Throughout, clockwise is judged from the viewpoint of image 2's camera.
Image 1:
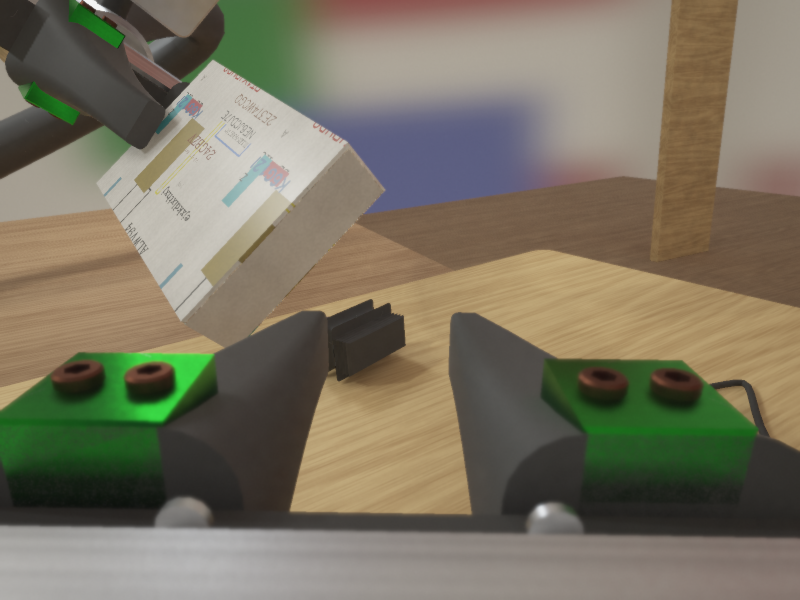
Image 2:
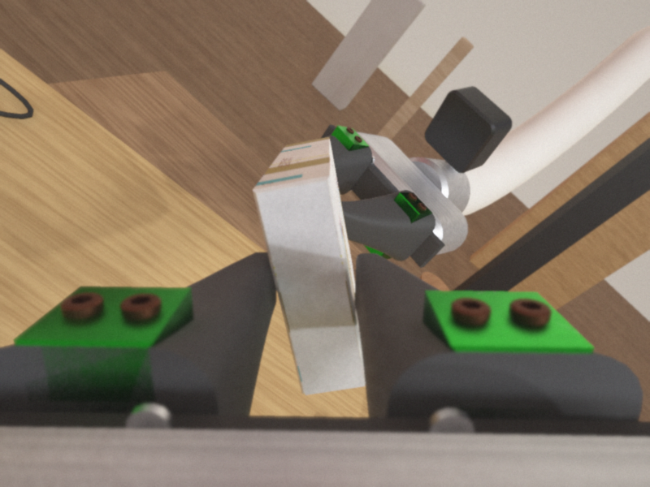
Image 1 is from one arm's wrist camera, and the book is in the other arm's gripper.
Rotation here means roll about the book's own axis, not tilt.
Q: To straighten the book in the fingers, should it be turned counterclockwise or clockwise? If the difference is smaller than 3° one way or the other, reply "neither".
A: clockwise
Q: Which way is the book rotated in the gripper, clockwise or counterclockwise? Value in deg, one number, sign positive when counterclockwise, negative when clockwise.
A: 11
